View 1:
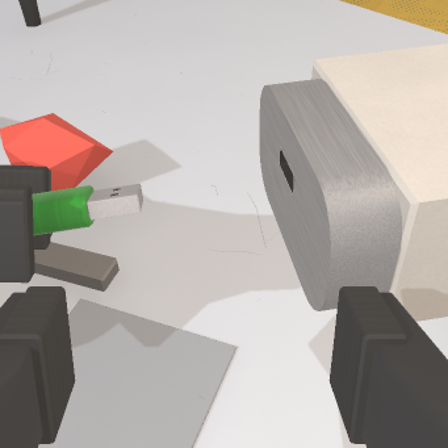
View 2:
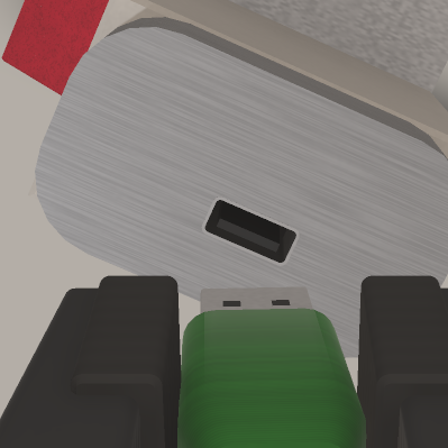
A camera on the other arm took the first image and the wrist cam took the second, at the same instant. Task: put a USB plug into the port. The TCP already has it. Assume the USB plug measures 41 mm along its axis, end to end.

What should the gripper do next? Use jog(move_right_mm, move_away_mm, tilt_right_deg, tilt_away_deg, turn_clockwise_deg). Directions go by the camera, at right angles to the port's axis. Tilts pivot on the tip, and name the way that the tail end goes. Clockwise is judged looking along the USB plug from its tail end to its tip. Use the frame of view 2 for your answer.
jog(-0.8, 2.1, -3, 2, 24)
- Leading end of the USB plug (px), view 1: [140, 197]
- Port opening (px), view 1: [286, 170]
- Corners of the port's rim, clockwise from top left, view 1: [280, 147], [294, 176], [293, 194], [279, 164]
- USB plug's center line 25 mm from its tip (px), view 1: [38, 213]
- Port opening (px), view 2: [250, 231]
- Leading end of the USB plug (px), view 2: [253, 306]
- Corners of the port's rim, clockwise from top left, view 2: [217, 198], [297, 233], [282, 264], [203, 230]
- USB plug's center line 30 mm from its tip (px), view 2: [269, 418]
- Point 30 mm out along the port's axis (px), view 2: [246, 304]
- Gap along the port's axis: 36.0 mm
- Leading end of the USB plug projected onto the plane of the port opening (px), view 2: [256, 218]
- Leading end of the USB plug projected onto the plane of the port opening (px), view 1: [286, 177]

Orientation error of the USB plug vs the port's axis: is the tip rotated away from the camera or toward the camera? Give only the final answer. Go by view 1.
Toward

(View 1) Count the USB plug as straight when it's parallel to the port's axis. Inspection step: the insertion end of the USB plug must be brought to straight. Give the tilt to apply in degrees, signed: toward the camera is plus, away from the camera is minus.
-4°
